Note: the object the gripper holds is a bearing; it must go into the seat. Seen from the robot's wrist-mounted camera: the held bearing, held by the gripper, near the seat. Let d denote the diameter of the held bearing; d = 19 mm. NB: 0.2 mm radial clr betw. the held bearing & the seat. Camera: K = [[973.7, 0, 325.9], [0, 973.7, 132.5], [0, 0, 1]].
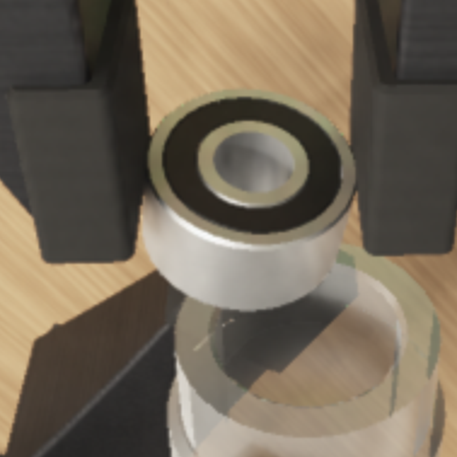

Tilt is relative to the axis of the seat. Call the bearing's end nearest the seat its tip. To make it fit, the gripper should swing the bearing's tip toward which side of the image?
Right

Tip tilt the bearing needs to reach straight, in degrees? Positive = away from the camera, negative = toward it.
-12°

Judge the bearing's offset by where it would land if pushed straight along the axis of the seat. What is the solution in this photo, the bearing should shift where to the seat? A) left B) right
B

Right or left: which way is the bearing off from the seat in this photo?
It's off to the left.

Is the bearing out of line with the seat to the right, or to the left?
left

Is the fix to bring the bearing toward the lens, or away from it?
Toward the lens, 0.7 mm.

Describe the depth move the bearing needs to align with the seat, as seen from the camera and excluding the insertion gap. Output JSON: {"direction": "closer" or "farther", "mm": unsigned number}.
{"direction": "closer", "mm": 0.7}

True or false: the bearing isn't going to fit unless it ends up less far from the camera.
True
